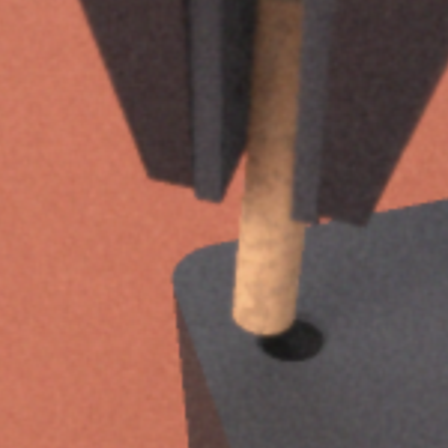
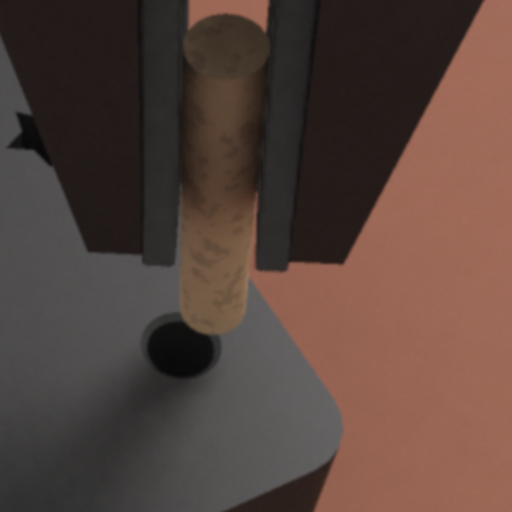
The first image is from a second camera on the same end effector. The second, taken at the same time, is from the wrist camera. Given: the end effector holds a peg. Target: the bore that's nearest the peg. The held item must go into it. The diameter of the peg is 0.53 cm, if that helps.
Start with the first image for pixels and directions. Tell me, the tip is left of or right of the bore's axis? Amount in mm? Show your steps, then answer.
Tip at x=263, y=314, bore at x=292, y=336
Gap along the axis ≈ 3.5 mm
Pushed straight in, it lands at x=264, y=343
Its miss has a component of 28.1 px left
Scale that way ≈ 11.25 px/mm
Offset = 28.1 / 11.25 = 2.5 mm
Answer: Left, 2.5 mm
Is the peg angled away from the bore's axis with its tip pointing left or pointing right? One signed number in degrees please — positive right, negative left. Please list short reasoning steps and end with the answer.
Tip at x=263, y=314
20 mm back along its center line: x=285, y=106
If it were straight, that would be at x=258, y=113
The difference has a component of 27.2 px right
At about 13.36 px/mm, that's 27.2 / 13.36 = 2.0 mm
Its tail end leans asin(2.0 / 20) = 6° that way, so its tip points left
Answer: -6
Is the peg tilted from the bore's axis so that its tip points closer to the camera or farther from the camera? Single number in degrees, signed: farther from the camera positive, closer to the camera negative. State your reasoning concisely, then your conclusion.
Tip at x=263, y=314
20 mm back along its center line: x=285, y=106
If it were straight, that would be at x=258, y=113
The difference has a component of 7.8 px farther from the camera
At about 7.25 px/mm, that's 7.8 / 7.25 = 1.1 mm
Its tail end leans asin(1.1 / 20) = 3° that way, so its tip points closer to the camera
Answer: -3
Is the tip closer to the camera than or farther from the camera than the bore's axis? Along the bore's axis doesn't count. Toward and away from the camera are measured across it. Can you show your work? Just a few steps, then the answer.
The first image: tip at x=263, y=314, bore at x=292, y=336
The second image: tip at x=212, y=306, bore at x=181, y=345
Let g be the gap along the axis, d the offset away from the first image's camera, and s the offset to the right in the first image
s ≈ -2.5 mm
In the first image it looks 1.9 mm out along the axis: 0.74 g + 0.68 d + 0.01 s = 1.9
In the second image it looks 3.5 mm out along the axis: 0.58 g - 0.76 d - 0.29 s = 3.5
Solving: g = 3.5 mm, d = -1.0 mm
Answer: Closer
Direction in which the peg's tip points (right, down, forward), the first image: [-0.07, 0.74, 0.67]
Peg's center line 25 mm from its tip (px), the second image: x=223, y=93
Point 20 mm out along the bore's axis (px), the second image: x=208, y=178
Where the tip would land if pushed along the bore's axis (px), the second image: x=207, y=331
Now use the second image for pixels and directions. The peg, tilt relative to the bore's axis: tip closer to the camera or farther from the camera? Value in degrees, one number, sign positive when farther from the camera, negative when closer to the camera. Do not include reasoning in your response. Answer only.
5
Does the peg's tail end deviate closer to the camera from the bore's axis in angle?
Yes
